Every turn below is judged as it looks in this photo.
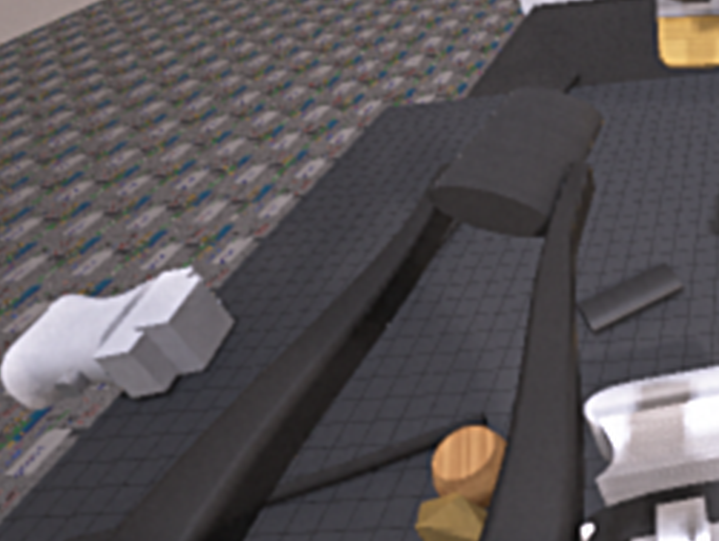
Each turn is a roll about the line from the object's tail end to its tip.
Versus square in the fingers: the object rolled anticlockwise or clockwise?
Clockwise
